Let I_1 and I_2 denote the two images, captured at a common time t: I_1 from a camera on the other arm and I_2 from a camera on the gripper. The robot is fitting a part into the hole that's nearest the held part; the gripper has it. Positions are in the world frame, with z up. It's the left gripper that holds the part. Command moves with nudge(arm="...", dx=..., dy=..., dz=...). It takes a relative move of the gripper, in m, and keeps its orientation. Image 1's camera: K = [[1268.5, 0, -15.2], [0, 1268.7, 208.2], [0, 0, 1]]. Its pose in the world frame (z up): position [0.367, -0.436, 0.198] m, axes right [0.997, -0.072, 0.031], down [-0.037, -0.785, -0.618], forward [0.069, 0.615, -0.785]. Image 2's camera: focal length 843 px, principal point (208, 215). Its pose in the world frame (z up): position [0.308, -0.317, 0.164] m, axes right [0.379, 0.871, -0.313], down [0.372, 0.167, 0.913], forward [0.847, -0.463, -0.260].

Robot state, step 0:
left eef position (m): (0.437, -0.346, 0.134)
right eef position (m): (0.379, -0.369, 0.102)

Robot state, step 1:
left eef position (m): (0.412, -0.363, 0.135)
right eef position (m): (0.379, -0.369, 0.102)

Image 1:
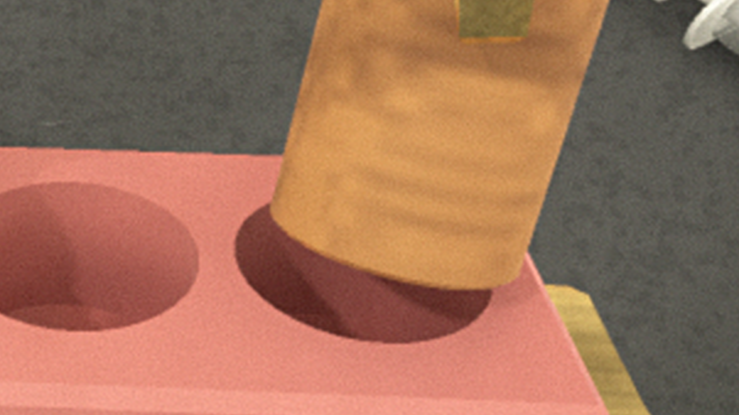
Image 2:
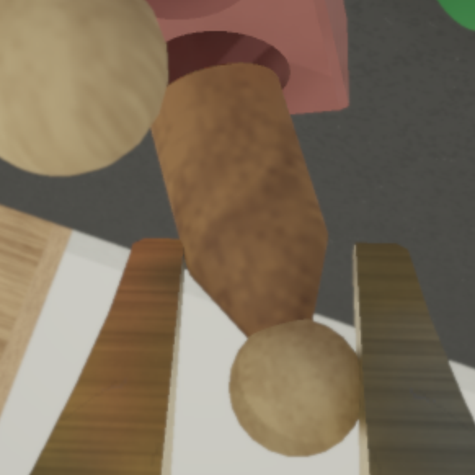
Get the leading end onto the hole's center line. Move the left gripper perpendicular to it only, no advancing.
nudge(arm="left", dx=-0.001, dy=0.001, dz=0.000)
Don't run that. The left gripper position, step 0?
(0.437, -0.346, 0.134)
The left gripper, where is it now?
(0.412, -0.363, 0.135)
